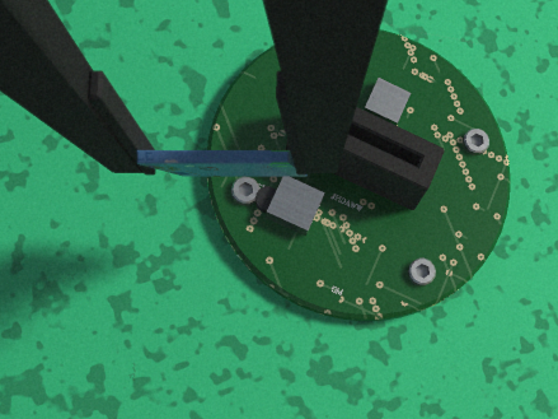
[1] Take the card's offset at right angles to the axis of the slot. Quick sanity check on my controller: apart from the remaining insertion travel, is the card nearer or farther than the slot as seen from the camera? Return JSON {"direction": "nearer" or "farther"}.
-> {"direction": "nearer"}
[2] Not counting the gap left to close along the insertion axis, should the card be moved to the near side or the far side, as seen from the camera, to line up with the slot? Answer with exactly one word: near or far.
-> far
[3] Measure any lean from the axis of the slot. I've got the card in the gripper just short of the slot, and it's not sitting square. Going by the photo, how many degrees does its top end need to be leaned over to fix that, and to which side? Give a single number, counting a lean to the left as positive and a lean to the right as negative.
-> -6°
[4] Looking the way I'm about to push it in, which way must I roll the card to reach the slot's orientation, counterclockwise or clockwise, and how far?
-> Clockwise, 24°.
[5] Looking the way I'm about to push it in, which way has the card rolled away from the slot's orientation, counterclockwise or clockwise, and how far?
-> Counterclockwise, 24°.
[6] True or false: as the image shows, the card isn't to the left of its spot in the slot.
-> False
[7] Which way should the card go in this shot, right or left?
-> It should go right.
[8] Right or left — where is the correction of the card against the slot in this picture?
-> Right
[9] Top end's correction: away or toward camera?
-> away
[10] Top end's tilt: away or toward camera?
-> toward
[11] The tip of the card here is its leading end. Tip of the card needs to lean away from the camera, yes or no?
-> No
